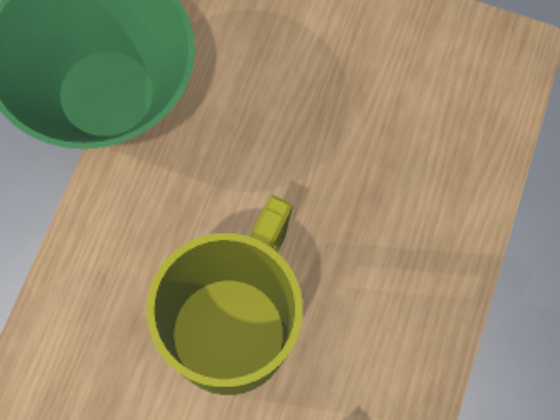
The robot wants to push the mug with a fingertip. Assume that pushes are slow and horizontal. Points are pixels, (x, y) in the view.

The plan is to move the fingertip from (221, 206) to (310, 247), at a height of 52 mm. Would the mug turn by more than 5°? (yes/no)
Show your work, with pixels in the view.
In the view, it goes mostly right.
The center of mass is at (232, 313).
The push's line passes above the center of mass.
Pushing right, above the center of mass, turns it clockwise.
Answer: yes
